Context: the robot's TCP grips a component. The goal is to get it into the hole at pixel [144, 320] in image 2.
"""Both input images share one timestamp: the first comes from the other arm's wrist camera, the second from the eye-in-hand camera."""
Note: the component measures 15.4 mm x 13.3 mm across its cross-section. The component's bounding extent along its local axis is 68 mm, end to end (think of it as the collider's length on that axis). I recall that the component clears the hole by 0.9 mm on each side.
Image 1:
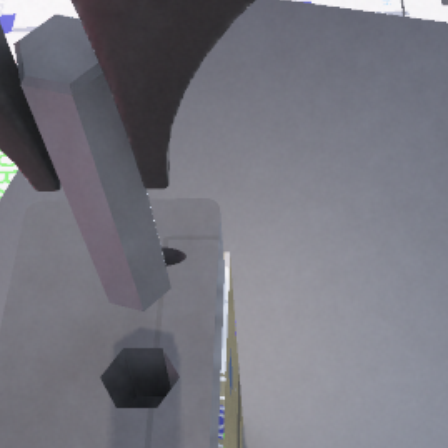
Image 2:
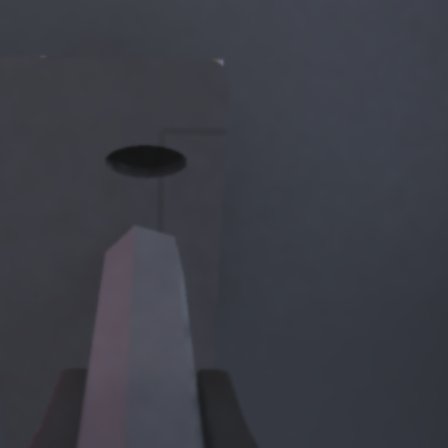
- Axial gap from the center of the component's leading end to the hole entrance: 0.0122 m
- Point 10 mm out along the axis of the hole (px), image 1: [133, 351]
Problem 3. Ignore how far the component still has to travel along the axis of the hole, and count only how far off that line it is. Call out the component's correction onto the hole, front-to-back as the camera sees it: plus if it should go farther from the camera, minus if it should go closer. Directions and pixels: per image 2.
+16.2 mm
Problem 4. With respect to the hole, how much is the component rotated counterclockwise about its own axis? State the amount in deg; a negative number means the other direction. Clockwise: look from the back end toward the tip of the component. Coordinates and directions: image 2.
-16
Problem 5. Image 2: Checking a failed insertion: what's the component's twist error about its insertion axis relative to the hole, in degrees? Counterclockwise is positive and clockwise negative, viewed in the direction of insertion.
-16°
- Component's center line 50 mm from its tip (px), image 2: [143, 425]
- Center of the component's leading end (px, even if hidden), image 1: [137, 282]
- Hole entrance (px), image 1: [139, 377]
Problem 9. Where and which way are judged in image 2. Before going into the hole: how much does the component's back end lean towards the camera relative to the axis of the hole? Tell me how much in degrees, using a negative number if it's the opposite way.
-10
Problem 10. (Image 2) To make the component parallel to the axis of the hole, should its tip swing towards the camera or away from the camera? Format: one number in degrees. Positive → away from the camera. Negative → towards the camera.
10
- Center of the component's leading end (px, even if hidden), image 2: [144, 260]
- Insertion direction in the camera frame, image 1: [0.06, 0.54, 0.84]
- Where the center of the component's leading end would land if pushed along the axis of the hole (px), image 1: [145, 315]
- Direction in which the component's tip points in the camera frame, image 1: [0.06, 0.40, 0.92]
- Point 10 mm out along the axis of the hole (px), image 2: [144, 336]
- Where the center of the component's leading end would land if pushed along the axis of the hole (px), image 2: [145, 246]
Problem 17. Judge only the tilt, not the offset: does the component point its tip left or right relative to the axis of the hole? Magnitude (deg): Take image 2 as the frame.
0°
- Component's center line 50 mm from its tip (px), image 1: [89, 132]
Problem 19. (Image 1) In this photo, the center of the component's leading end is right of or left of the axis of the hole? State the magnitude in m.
Right, 0.0044 m
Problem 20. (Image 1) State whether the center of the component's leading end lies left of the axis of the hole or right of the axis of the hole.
Right
